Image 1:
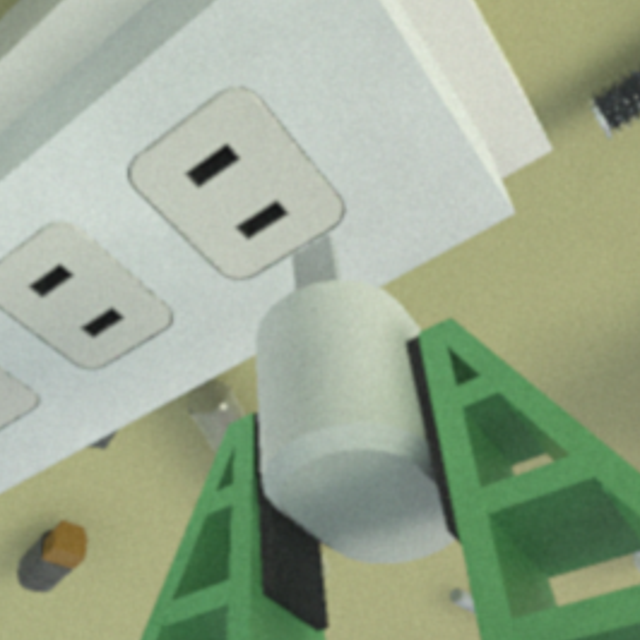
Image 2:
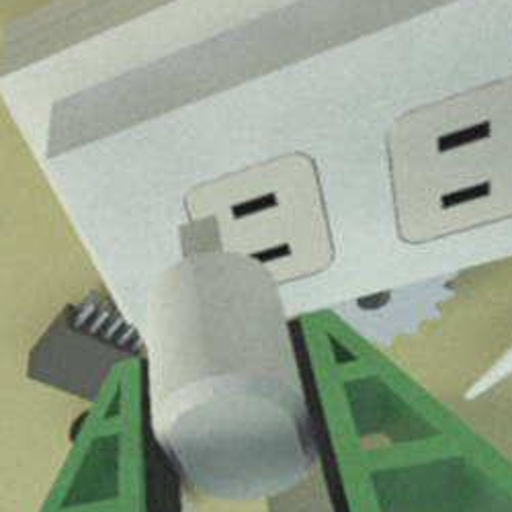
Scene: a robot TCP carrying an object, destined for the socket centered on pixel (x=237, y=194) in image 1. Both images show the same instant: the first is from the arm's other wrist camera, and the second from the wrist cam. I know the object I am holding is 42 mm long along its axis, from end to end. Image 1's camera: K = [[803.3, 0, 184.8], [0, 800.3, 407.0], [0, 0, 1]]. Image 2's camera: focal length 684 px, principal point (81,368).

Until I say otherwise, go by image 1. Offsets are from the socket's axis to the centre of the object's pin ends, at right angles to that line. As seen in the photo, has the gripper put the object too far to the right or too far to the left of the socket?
It has put it too far to the right.
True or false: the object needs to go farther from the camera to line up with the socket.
False
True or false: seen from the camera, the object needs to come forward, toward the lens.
True
